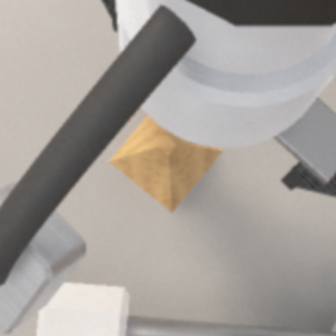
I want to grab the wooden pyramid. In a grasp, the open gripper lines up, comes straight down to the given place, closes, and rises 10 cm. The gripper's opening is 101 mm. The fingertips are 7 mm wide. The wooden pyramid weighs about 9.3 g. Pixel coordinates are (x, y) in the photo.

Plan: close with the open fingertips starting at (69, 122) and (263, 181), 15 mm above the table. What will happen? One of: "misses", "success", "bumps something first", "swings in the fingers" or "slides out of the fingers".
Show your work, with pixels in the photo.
Way in: clear.
The fingers overlap it by 7 mm from their tips.
They meet a corner or a slope.
That's too steep for friction to hold.
Answer: slides out of the fingers
